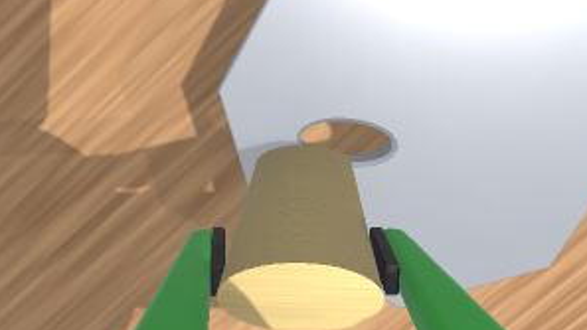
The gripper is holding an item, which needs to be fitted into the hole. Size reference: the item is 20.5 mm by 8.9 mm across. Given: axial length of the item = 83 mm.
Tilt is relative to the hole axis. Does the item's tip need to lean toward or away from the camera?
It needs to lean toward the camera.

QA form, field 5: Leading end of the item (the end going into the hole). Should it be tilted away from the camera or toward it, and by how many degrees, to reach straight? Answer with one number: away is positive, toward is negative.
-6°

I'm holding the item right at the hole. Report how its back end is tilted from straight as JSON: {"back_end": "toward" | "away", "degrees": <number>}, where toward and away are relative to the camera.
{"back_end": "toward", "degrees": 6}

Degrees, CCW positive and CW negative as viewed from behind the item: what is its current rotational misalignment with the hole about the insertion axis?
6°

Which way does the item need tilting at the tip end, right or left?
Left

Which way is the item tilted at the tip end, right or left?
Right

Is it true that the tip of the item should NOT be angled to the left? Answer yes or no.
no

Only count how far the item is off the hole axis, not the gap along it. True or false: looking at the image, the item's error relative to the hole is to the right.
False
